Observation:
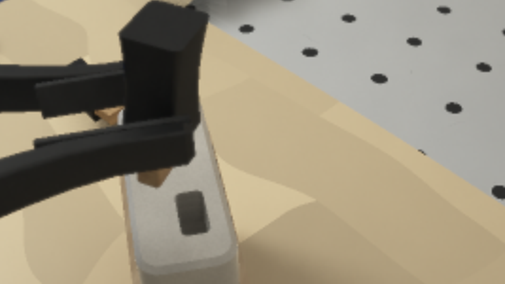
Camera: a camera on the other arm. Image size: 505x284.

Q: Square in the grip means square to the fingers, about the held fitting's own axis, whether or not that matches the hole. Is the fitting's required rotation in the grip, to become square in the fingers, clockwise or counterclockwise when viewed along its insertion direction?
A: Counterclockwise
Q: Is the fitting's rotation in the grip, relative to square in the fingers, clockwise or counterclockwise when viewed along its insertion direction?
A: Clockwise
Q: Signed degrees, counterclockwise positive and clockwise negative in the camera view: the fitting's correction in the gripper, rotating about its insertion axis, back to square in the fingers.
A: 32°
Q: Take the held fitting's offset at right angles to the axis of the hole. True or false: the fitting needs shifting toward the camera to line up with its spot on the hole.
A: False
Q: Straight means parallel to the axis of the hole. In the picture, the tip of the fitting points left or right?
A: left
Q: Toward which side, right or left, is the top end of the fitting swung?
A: right
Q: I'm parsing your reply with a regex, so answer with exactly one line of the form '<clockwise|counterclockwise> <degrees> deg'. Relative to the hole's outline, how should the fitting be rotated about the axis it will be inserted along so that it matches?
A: counterclockwise 32 deg
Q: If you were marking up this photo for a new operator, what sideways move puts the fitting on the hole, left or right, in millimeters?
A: Right, 6.9 mm
